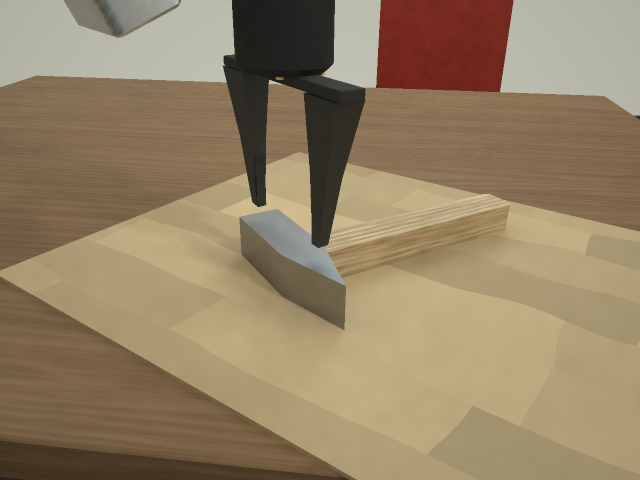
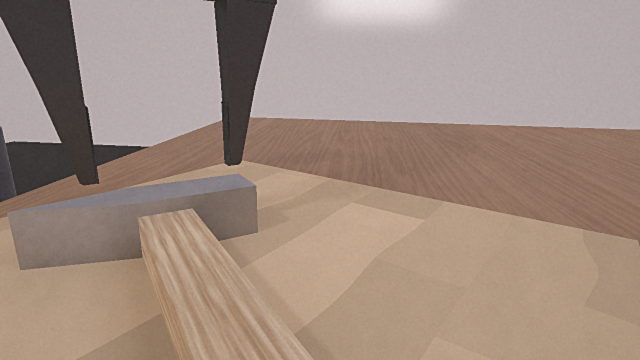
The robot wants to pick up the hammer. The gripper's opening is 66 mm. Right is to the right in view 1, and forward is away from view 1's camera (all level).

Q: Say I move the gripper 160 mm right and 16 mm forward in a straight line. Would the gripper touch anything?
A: No
